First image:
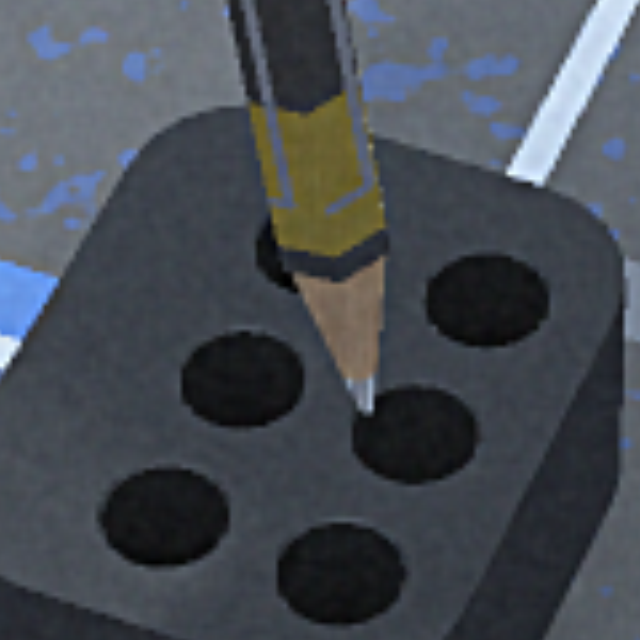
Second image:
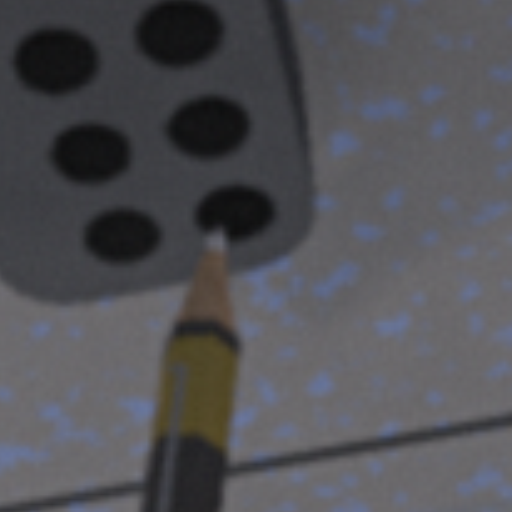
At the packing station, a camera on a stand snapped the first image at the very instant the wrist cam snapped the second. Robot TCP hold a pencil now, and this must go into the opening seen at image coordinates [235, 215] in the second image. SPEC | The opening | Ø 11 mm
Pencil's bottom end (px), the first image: x=367, y=409
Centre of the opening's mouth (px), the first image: x=340, y=571
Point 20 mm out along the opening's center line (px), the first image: x=332, y=422
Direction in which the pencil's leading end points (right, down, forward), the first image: [0.14, 0.63, 0.76]
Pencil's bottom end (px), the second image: x=217, y=230
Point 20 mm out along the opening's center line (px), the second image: x=242, y=323
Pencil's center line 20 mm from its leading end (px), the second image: x=202, y=344
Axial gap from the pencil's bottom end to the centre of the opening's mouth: 0.011 m
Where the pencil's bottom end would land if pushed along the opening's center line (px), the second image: x=214, y=171
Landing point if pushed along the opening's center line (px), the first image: x=370, y=490

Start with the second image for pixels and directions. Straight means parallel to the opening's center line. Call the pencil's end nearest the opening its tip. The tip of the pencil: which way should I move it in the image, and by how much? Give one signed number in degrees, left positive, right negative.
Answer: 8°

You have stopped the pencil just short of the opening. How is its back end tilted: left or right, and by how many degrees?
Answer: Left, 8°

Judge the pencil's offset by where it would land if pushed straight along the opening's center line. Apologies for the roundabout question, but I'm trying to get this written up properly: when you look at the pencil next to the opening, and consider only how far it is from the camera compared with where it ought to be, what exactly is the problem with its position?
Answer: It's too close to the camera

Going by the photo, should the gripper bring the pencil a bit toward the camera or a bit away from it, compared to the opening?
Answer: A bit away from the camera, 9 mm.

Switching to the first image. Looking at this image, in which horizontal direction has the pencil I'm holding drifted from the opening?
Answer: To the right.

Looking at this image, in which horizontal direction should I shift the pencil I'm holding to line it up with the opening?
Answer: To the left.
